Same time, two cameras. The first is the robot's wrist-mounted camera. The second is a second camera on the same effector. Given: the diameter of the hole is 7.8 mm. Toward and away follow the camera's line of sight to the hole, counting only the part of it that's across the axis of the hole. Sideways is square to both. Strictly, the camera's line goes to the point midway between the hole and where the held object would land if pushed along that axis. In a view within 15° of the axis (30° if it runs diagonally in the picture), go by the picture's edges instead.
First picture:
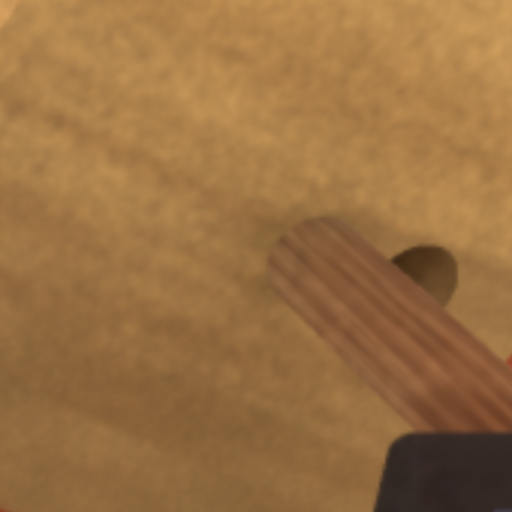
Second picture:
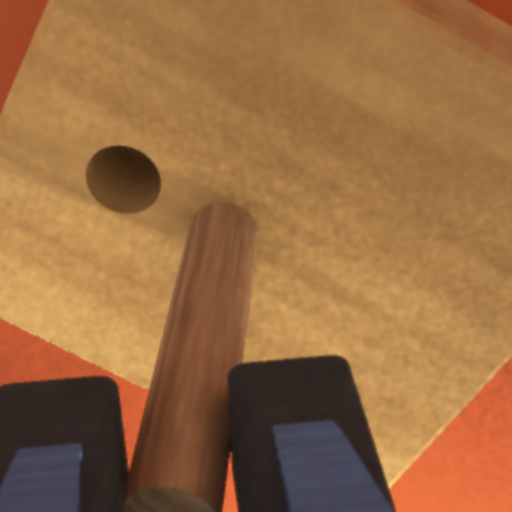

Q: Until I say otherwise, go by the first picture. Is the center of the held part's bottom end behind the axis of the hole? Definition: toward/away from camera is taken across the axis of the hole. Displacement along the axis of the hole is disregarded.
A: no

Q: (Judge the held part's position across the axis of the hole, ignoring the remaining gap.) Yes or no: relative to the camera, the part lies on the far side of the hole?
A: No

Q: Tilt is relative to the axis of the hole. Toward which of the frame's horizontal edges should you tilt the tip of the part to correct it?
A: Toward the bottom edge

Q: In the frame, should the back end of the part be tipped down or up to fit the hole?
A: up

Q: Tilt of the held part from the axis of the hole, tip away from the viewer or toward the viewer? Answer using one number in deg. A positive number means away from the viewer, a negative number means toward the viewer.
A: 1.5
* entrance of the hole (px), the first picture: [411, 289]
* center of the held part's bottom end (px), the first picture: [311, 258]
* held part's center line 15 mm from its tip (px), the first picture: [439, 378]
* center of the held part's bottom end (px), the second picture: [223, 233]
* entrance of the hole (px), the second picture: [123, 180]
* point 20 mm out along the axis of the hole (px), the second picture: [71, 293]
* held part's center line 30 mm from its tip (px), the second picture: [185, 437]
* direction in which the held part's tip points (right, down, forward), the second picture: [0.10, -0.54, 0.83]
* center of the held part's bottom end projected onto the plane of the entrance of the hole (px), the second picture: [225, 226]
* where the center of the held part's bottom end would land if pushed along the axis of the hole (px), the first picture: [301, 249]

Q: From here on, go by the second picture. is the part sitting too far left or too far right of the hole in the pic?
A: too far right
